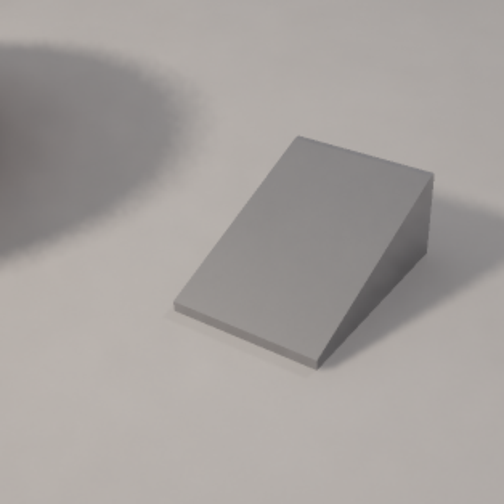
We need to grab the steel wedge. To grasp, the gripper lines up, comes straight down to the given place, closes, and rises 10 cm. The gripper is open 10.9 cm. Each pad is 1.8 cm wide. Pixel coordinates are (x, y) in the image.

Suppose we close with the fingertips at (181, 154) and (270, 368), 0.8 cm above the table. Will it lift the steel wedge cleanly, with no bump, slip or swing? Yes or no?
No
